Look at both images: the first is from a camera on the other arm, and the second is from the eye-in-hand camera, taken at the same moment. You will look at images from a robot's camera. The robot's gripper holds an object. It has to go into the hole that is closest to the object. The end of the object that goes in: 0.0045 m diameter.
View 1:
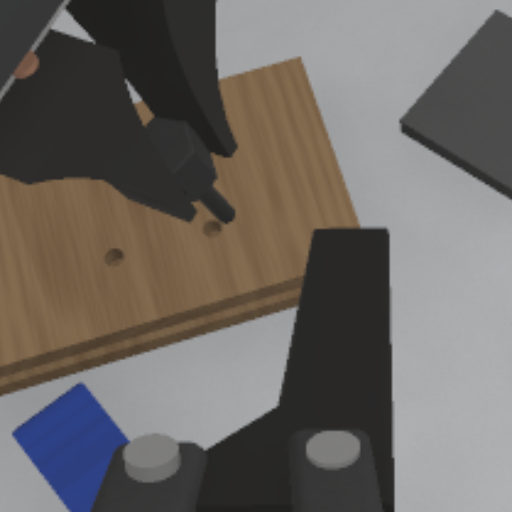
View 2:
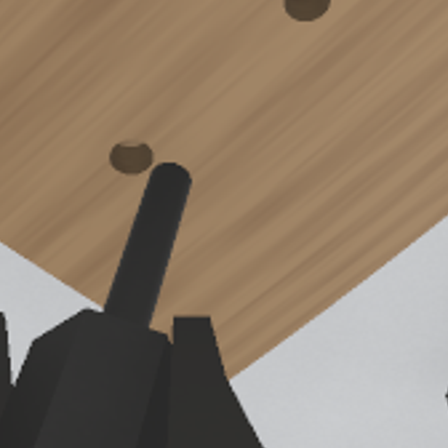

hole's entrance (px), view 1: [212, 228]
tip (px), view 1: [226, 214]
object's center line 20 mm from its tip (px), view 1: [199, 185]
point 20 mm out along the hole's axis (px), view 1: [197, 184]
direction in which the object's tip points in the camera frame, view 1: [0.16, 0.24, 0.96]
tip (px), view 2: [170, 179]
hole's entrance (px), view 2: [131, 157]
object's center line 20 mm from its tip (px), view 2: [130, 305]
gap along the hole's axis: 1.8 mm
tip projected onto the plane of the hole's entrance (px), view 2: [169, 169]
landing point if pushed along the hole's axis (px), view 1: [227, 218]

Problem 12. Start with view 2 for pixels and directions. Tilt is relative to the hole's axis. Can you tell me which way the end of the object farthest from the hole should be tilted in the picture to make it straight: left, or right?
Right

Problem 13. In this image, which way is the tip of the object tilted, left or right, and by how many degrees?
Right, 13.6 degrees

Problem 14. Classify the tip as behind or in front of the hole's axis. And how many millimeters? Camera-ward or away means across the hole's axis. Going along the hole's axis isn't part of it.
1.9 mm behind

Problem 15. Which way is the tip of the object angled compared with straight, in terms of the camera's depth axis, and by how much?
Away from the camera, 2.1°

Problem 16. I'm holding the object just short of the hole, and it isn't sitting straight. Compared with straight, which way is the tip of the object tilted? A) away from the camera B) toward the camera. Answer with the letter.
A
